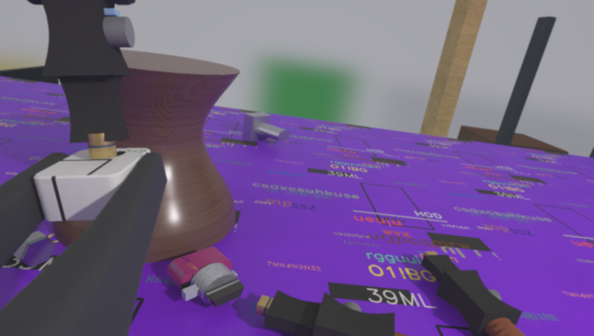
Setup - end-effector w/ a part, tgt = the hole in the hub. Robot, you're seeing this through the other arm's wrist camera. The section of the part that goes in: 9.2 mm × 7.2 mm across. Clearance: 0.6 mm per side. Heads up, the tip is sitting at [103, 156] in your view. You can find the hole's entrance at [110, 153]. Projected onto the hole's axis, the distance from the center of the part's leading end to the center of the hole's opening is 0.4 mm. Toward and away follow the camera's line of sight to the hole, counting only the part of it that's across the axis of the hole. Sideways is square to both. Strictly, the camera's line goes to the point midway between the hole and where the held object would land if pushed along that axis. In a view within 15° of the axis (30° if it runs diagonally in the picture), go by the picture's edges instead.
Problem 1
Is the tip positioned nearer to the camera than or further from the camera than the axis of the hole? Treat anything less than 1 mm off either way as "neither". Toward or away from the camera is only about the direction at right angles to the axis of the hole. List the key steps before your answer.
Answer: Tip at [103, 156], hole at [110, 153]
Gap along the axis ≈ 0.4 mm
Pushed straight in, it lands at [103, 157]
Its miss has a component of 3.0 px nearer to the camera
Scale that way ≈ 0.68 px/mm
Offset = 3.0 / 0.68 = 4.4 mm
Answer: nearer
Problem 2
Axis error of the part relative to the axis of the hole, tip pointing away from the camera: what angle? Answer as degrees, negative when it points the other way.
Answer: -6
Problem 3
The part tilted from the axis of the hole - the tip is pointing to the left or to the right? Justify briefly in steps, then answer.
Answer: Tip at [103, 156]
50 mm back along its center line: [81, 14]
If it were straight, that would be at [74, 12]
The difference has a component of 7.0 px to the right
At about 3.44 px/mm, that's 7.0 / 3.44 = 2.0 mm
Its rear end leans asin(2.0 / 50) = 2° that way, so its tip points to the left
Answer: left
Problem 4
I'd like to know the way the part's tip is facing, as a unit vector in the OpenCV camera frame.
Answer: [0.03, 0.97, 0.22]
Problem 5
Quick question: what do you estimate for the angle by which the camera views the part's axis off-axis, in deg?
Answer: 81°
